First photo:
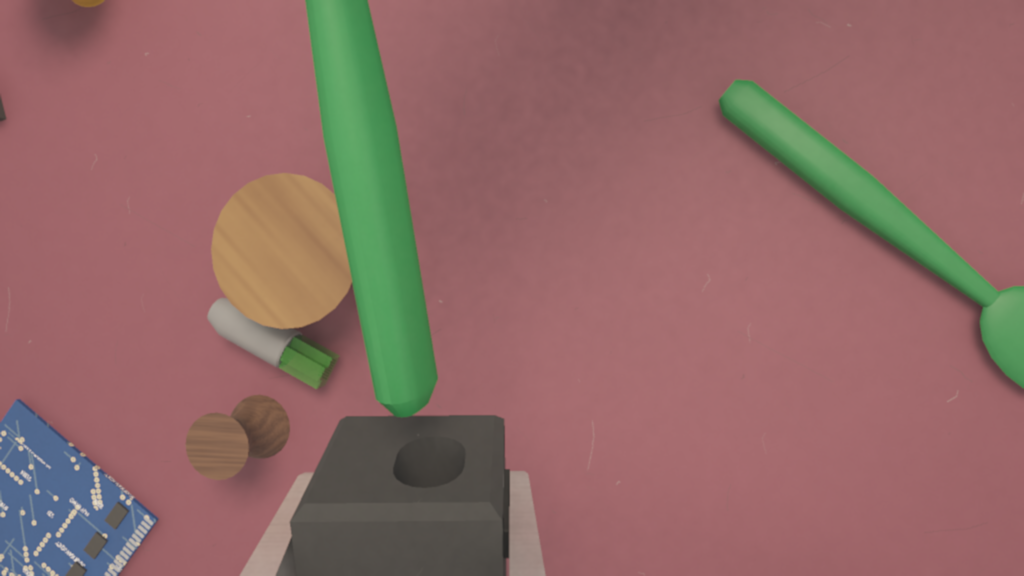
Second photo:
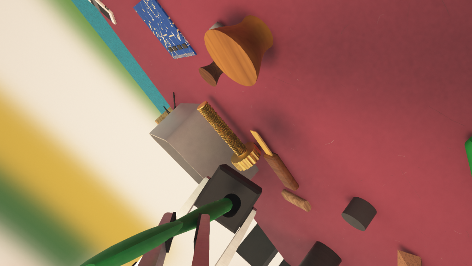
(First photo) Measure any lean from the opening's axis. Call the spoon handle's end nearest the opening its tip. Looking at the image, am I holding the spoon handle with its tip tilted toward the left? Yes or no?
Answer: No
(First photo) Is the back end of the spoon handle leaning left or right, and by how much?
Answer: Left, 6°
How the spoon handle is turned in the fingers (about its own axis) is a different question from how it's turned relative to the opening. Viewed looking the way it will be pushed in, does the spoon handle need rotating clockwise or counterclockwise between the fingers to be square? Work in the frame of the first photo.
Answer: clockwise
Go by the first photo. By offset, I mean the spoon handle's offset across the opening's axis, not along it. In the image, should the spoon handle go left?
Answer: No
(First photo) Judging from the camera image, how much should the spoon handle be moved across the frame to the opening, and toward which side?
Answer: 2.9 mm toward the right
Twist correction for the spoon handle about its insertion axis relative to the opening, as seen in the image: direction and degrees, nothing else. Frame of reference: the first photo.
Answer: counterclockwise 29°
